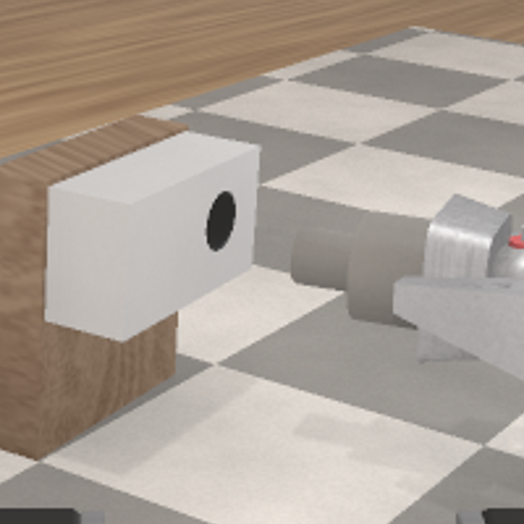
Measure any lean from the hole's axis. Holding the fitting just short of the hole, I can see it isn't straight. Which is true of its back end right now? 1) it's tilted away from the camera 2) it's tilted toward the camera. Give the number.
1
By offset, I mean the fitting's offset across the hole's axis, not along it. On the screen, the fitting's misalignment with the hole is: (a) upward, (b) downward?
(b) downward
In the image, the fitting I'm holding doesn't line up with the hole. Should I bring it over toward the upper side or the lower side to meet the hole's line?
upper
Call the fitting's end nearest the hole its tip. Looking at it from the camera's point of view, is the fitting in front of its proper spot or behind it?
behind
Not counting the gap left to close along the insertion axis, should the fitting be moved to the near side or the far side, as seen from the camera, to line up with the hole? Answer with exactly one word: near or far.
near
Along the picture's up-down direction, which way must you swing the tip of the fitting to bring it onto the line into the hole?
Upward
